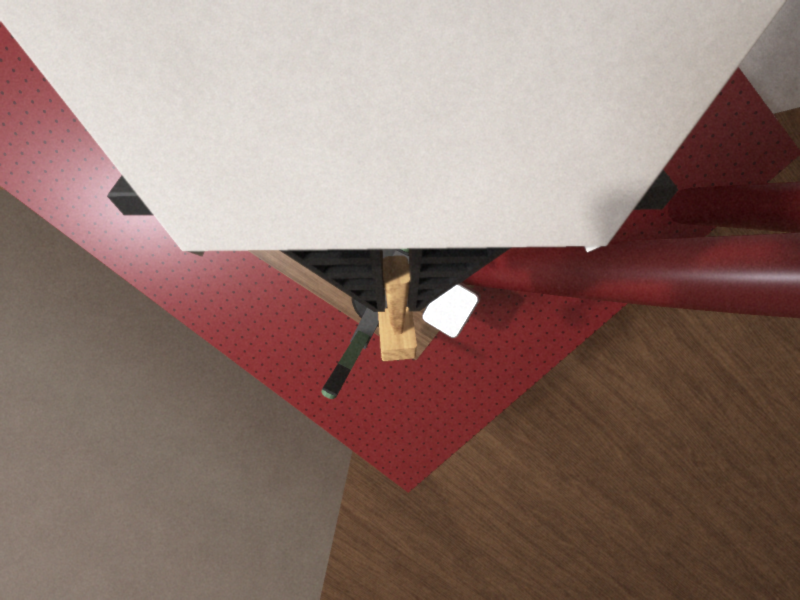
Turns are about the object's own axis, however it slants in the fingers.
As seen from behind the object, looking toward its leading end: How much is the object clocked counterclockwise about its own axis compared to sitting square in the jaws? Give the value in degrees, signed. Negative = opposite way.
4.6
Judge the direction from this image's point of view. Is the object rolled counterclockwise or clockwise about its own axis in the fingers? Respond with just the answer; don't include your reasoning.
counterclockwise
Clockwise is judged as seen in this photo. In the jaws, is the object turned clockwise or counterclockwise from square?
counterclockwise
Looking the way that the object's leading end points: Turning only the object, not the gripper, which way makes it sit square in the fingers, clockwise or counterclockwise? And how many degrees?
4.6 degrees clockwise
